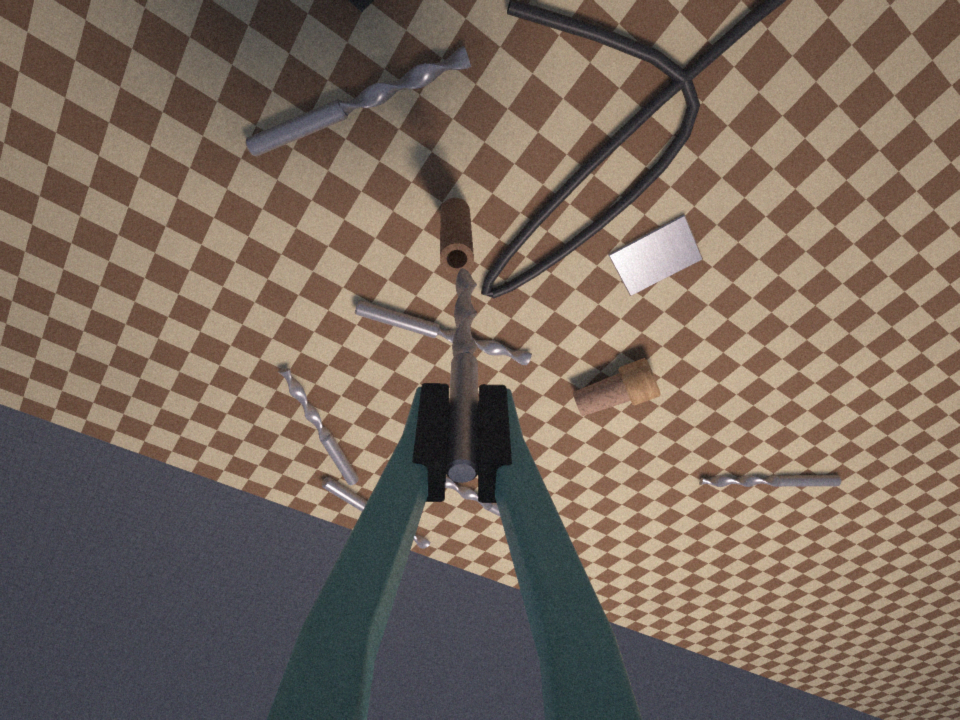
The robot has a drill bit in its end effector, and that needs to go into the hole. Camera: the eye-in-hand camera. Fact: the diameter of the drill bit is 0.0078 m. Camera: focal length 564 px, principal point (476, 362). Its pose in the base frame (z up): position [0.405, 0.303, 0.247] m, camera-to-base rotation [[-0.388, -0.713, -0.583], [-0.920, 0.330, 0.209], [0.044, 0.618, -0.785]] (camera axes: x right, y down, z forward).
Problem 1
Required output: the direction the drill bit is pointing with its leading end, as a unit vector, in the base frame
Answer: [-0.05, -0.02, -1.00]

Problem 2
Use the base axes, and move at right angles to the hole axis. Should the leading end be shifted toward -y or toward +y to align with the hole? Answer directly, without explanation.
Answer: +y

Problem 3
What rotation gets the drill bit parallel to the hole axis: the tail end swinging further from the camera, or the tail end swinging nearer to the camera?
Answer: Further

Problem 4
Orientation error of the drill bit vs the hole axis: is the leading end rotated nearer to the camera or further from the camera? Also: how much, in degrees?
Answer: 2° further

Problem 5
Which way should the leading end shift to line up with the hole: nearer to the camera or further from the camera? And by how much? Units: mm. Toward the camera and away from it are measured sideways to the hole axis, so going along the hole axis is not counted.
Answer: 2.2 mm further

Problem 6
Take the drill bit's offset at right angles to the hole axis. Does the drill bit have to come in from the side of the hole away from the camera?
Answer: No

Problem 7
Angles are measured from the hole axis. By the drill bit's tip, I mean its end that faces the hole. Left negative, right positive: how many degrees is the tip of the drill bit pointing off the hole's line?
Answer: 2°

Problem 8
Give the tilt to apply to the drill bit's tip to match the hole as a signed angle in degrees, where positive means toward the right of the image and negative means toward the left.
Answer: -2°

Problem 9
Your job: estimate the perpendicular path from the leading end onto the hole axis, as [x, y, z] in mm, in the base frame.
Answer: [-0.8, 3.9, 0.0]

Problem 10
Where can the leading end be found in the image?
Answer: (466, 276)

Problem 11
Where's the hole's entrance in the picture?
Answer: (456, 259)

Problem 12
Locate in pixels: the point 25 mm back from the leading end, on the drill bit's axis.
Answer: (465, 311)

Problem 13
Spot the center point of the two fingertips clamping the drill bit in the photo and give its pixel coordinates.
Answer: (463, 403)

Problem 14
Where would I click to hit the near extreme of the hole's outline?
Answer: (456, 249)

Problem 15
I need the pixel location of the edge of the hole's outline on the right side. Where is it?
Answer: (467, 258)

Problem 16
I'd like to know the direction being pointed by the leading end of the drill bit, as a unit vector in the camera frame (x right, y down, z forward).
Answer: [0.00, -0.59, 0.81]

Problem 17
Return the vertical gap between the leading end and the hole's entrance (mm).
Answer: 18.0

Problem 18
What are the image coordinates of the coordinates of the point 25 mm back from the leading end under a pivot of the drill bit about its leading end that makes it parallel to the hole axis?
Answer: (468, 313)

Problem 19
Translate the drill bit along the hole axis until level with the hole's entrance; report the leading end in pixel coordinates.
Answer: (465, 253)

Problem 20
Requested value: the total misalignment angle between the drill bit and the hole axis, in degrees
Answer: 3
